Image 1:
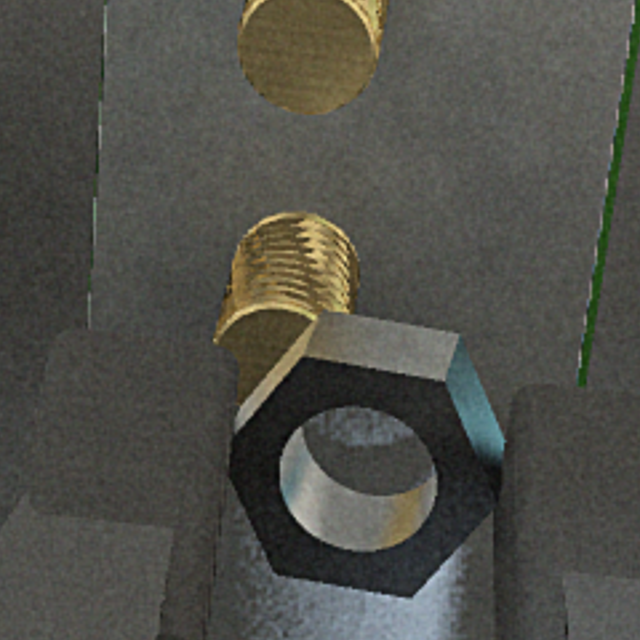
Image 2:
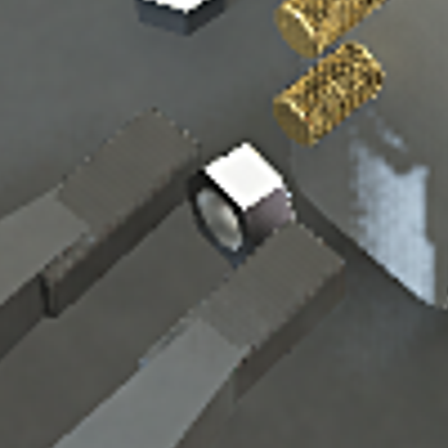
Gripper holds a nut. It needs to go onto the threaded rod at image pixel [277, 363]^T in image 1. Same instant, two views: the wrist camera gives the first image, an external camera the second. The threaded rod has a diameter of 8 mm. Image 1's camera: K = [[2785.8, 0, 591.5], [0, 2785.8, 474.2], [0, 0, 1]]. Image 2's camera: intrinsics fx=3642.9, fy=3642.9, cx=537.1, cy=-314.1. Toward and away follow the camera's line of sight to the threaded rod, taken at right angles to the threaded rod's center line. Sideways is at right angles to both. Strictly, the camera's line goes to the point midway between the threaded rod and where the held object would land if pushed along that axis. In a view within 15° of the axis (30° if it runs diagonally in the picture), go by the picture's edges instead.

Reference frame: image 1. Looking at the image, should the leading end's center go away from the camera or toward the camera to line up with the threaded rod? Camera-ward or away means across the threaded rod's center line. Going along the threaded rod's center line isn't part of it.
Away
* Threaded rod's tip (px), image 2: [292, 123]
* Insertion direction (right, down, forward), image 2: [0.68, -0.52, 0.52]
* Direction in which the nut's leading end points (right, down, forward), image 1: [0.08, -0.42, 0.91]
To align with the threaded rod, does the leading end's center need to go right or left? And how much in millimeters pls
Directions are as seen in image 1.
Left, 6.1 mm
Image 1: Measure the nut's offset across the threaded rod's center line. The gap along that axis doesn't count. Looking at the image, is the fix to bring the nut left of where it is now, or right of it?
The fix is to bring it left.
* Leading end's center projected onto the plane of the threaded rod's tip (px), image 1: [390, 331]
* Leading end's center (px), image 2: [262, 192]
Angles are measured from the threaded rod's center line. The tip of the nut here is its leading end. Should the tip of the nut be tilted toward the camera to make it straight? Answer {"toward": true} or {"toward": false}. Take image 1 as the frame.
{"toward": true}
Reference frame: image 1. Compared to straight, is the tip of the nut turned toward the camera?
No
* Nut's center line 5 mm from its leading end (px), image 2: [231, 212]
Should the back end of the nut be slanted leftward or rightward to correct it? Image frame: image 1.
It should be slanted rightward.
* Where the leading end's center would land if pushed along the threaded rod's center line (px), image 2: [327, 139]
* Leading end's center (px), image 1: [376, 427]
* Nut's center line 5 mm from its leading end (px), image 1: [363, 465]
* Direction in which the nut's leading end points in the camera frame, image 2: [0.73, -0.41, 0.54]
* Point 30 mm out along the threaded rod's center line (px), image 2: [119, 262]
